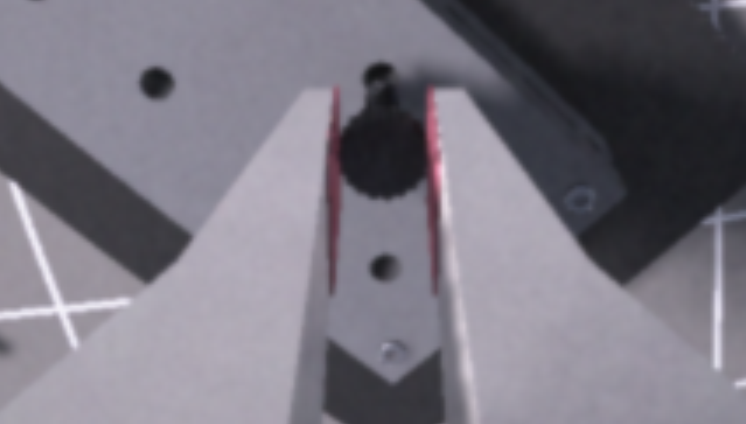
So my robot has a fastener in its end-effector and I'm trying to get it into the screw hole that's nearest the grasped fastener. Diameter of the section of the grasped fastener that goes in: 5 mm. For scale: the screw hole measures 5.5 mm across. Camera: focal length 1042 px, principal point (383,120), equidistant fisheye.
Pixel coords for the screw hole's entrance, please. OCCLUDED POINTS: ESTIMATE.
(381,79)
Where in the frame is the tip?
(381,94)
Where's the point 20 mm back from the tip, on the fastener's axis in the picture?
(383,158)
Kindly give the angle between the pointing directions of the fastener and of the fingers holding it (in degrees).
1 degree
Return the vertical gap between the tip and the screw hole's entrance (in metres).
0.0025 m
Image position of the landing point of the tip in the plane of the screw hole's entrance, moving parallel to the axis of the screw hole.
(381,87)
